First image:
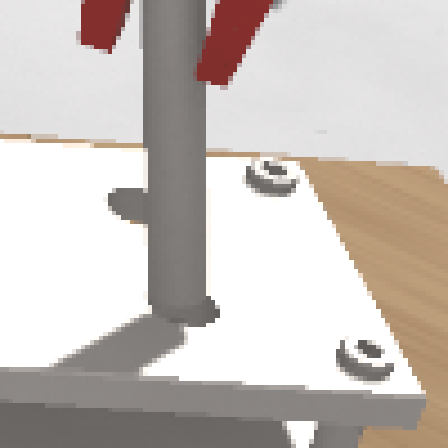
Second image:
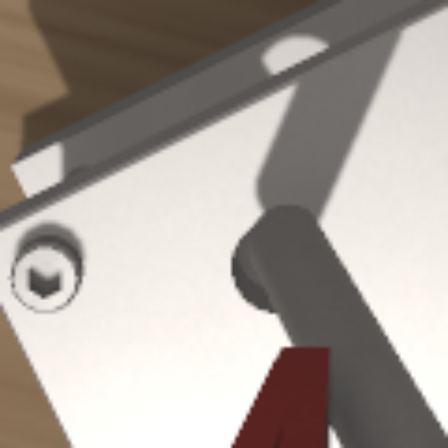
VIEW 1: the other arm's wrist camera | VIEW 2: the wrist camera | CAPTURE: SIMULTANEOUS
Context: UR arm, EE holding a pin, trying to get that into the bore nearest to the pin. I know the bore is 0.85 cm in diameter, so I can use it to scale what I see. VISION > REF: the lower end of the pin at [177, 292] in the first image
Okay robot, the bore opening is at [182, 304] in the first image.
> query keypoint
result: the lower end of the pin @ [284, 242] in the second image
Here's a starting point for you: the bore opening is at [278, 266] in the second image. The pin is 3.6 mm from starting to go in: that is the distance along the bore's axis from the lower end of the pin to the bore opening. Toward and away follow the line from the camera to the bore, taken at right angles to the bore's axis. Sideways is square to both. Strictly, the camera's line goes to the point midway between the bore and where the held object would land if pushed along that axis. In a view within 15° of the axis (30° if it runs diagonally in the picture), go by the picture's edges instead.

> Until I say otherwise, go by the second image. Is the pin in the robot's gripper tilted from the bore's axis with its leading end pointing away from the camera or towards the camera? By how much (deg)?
away, 3°
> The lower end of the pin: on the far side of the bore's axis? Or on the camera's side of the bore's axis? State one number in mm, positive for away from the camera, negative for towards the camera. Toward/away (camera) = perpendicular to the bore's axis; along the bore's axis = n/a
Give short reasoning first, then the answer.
The second image: leading end at [284, 242], bore at [278, 266]
The first image: leading end at [177, 292], bore at [182, 304]
Let g be the gap along the axis, d the offset away from the second image's camera, and s the offset to the right in the second image
s ≈ 0.2 mm
In the second image it looks -2.0 mm out along the axis: 0.39 g + 0.92 d = -2.0
In the first image it looks 1.1 mm out along the axis: 0.84 g + 0.53 d + 0.1 s = 1.1
Solving: g = 3.6 mm, d = -3.7 mm
Final answer: -3.7
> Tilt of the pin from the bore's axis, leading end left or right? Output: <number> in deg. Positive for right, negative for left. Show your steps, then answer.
Leading end at [284, 242]
30 mm back along its center line: [371, 401]
If it were straight, that would be at [259, 414]
The difference has a component of 109.7 px right
At about 14.06 px/mm, that's 109.7 / 14.06 = 7.8 mm
Its back end leans asin(7.8 / 30) = 15° that way, so its leading end points left
Final answer: -15
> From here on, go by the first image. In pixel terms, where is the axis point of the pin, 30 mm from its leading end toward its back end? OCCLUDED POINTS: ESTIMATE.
[174, 52]
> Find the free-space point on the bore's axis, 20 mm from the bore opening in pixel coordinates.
[230, 158]
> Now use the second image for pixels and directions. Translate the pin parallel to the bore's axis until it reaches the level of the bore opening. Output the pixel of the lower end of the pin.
[287, 226]
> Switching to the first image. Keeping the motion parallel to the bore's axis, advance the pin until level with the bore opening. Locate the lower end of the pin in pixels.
[169, 318]
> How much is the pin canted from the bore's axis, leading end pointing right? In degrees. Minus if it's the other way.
15
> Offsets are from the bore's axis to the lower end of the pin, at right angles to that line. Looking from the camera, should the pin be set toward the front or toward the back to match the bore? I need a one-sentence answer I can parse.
It should be set toward the back.
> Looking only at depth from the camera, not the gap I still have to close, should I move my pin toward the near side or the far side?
Toward the far side.
